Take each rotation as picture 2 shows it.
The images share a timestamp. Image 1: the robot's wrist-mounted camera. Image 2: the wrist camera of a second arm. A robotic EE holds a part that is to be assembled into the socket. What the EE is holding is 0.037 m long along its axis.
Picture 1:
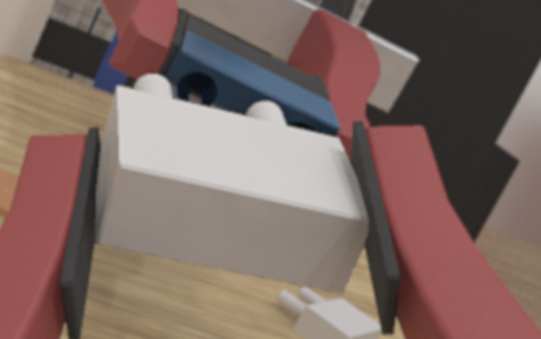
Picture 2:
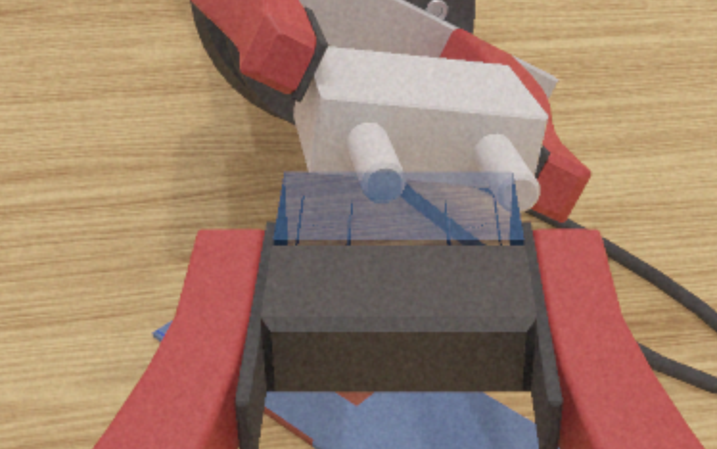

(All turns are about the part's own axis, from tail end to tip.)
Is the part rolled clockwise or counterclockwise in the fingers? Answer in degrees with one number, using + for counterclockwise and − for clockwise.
19
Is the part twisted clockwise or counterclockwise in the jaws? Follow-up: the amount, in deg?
Counterclockwise, 19 deg
